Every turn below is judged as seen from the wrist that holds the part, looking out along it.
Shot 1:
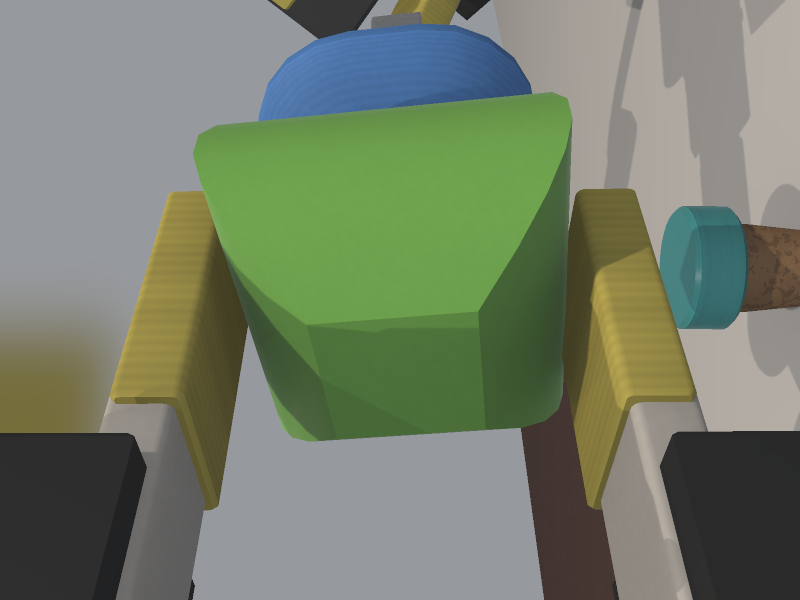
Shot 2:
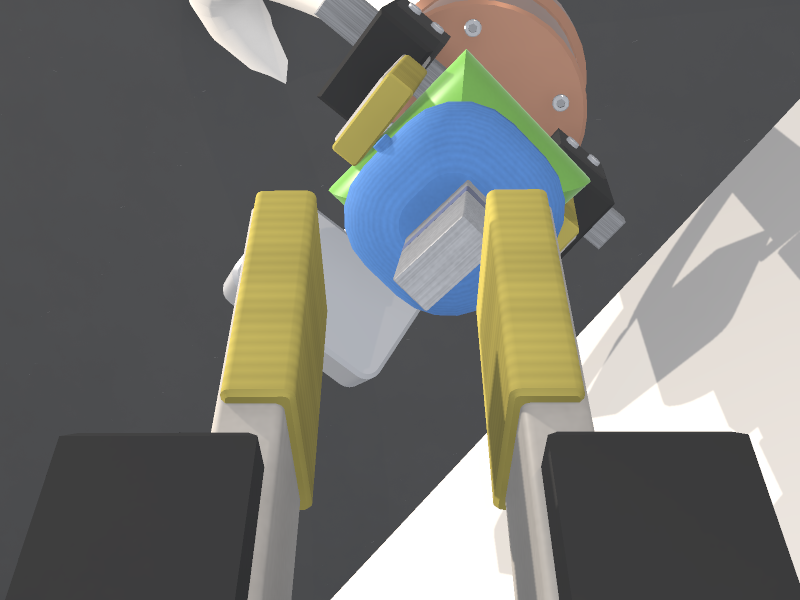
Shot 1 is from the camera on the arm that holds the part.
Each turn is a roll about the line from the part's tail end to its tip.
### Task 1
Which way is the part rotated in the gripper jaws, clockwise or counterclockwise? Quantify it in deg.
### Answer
counterclockwise, 6.0°
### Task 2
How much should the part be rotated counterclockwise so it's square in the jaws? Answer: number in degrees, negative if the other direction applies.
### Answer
-6.0
